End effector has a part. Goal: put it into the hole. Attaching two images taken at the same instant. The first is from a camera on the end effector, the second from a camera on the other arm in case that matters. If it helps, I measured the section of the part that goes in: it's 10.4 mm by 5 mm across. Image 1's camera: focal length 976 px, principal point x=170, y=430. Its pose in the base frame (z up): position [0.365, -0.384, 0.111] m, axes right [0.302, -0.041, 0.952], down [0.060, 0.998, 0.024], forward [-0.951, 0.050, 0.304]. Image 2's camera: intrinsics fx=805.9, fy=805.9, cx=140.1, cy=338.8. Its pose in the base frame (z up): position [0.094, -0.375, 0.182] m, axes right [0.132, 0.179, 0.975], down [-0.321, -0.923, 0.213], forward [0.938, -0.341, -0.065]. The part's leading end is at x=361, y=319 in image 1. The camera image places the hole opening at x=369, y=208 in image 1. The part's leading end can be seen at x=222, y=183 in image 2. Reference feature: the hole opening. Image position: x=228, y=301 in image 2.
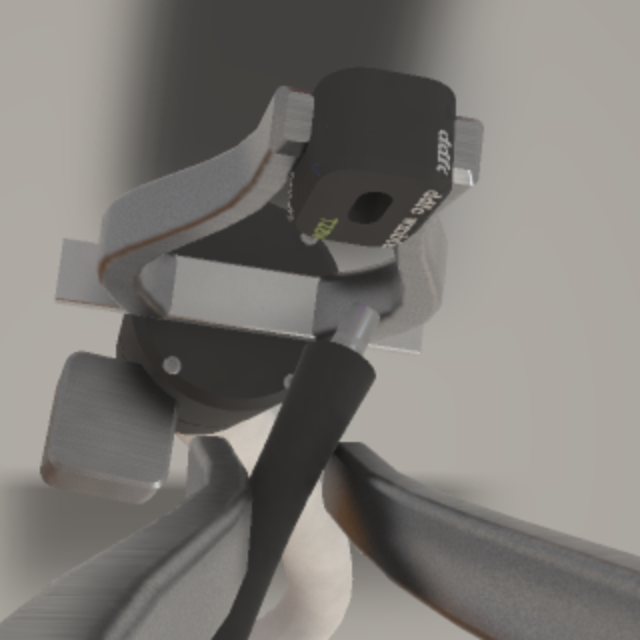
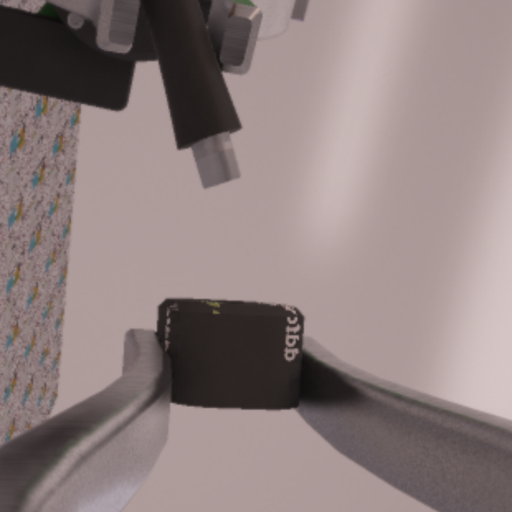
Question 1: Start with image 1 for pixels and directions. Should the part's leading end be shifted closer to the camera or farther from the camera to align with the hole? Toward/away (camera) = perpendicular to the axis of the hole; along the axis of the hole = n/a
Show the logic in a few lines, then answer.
Image 1: tip at x=361, y=319, hole at x=369, y=208
Image 2: tip at x=222, y=183, hole at x=228, y=301
Let g be the gap along the axis, d the offset away from image 1's camera, and s the offset to the right in image 1
s ≈ -0.1 mm
In image 1 it looks 15.9 mm out along the axis: 0.89 g + 0.46 d = 15.9
In image 2 it looks 20.5 mm out along the axis: 1.0 g - 0.02 d + 0.01 s = 20.5
Solving: g = 20.4 mm, d = -4.9 mm
Final answer: farther
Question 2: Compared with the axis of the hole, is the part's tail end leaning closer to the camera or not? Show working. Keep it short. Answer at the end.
If it were straight, the part would be seen about 69° from end-on
It's seen about 66° from end-on
Its tail end leans 69 - 66 = 3° closer to the camera, so its tip points farther from the camera
Final answer: yes
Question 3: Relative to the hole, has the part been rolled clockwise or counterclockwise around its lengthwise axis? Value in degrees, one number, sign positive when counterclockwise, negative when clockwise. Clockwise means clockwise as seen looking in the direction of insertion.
8
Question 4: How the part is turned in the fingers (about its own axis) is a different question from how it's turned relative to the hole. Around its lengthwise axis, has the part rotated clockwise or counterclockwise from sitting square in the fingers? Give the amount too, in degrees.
8° counterclockwise
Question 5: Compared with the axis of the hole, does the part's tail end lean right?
no
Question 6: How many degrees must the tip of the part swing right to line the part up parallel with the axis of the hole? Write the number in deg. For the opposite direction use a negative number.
-20
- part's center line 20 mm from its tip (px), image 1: x=304, y=436
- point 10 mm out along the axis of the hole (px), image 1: x=365, y=267
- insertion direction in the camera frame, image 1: [0.11, -0.96, 0.24]
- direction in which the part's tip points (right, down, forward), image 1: [0.45, -0.86, 0.23]
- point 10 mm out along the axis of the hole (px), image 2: x=232, y=242
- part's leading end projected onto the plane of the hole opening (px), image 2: x=215, y=300
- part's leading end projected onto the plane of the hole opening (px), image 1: x=369, y=193
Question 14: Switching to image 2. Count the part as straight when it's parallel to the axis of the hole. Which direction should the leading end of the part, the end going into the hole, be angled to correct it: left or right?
left
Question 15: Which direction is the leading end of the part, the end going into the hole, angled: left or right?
right
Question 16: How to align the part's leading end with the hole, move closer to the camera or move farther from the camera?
closer
